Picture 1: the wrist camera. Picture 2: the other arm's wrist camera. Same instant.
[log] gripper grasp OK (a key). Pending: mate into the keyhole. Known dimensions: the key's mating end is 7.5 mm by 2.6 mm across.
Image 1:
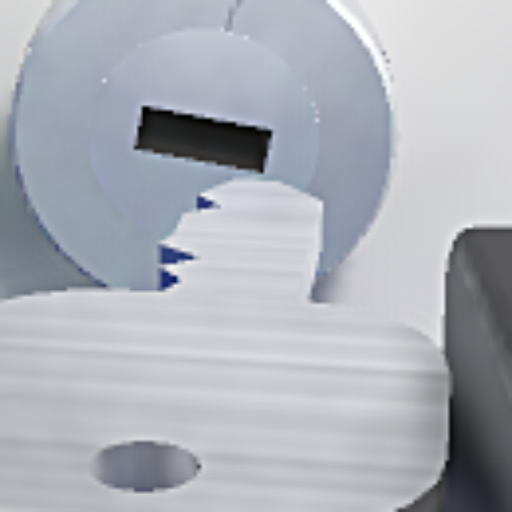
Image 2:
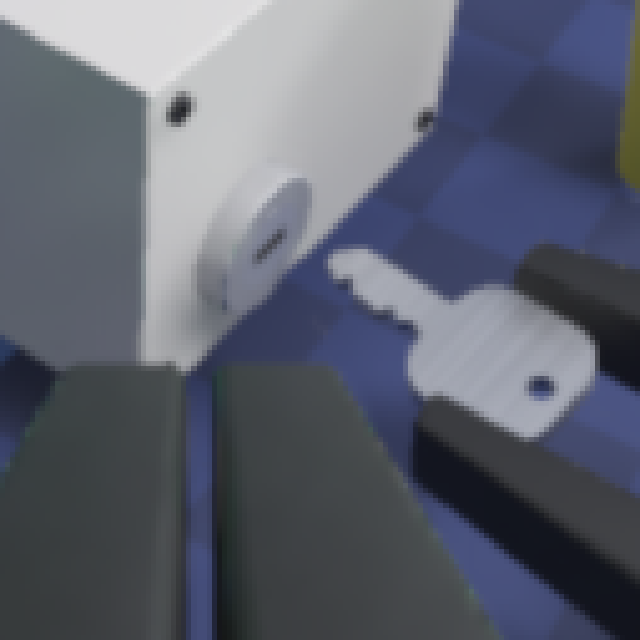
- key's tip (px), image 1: (256, 202)
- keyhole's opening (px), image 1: (203, 139)
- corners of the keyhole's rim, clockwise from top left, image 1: (142, 105), (273, 129), (263, 173), (134, 149)
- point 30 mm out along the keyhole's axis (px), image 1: (190, 381)
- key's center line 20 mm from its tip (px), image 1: (204, 345)
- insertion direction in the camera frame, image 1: [0.04, -0.30, 0.95]
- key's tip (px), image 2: (333, 261)
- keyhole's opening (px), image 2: (269, 245)
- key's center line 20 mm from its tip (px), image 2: (445, 333)
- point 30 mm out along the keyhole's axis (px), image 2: (450, 345)
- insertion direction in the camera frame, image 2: [-0.80, -0.44, 0.41]
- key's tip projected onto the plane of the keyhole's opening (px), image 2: (281, 232)
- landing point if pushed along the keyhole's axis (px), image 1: (255, 144)
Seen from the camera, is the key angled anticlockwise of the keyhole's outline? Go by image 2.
Yes
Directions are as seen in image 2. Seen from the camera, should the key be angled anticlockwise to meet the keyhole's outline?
No
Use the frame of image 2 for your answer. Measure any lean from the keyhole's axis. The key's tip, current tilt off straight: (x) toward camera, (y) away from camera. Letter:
y
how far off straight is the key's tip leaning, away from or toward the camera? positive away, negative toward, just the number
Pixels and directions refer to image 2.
+7°
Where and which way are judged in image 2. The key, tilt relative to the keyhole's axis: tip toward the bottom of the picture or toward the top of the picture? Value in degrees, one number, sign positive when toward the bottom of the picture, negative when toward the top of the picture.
-4
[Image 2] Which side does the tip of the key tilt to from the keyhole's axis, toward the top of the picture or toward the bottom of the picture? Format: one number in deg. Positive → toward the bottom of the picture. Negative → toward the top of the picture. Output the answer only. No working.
-4
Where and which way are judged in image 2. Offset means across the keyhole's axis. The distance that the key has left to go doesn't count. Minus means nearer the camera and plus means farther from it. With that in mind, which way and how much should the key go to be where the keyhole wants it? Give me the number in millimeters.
-1.8 mm
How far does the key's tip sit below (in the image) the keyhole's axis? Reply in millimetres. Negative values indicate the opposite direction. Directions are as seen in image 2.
-2.5
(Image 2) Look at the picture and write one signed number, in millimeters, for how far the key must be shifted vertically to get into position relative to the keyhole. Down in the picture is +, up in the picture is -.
+2.5 mm
